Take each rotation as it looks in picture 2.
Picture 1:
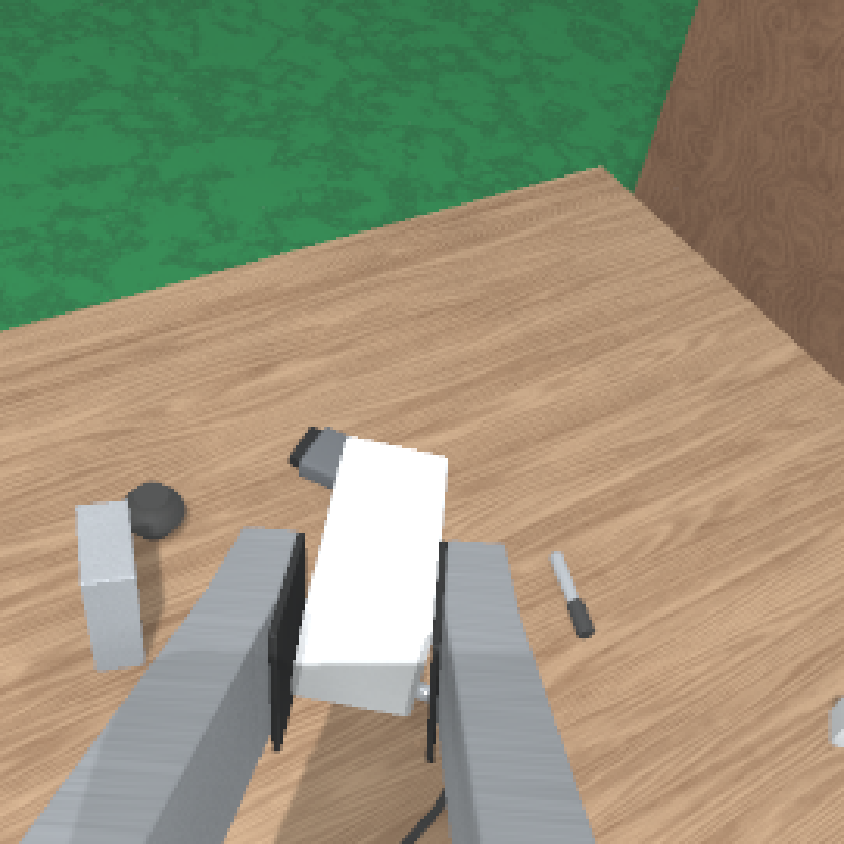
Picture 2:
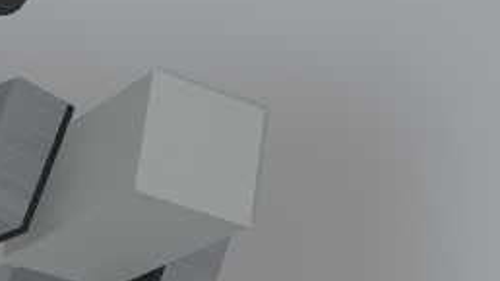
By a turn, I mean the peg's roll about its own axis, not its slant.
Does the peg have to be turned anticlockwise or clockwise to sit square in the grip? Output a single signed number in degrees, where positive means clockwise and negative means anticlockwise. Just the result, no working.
10

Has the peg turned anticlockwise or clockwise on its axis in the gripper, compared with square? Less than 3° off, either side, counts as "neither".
anticlockwise
